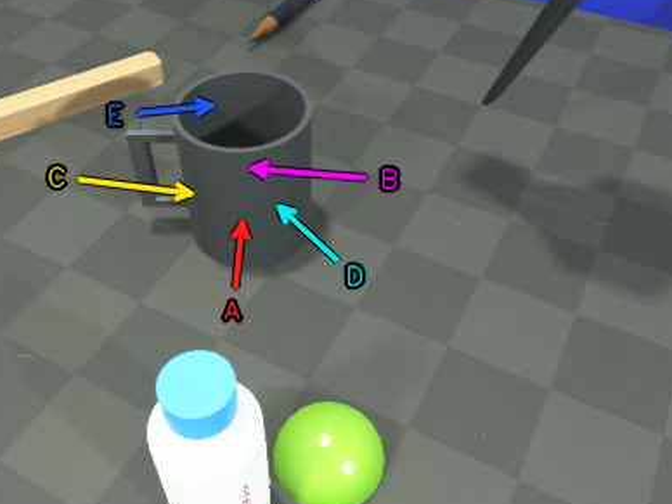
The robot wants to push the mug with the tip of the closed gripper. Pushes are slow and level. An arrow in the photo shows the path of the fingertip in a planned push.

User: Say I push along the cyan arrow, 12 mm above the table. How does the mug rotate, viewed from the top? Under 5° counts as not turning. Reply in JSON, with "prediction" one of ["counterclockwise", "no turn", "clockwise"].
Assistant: {"prediction": "counterclockwise"}
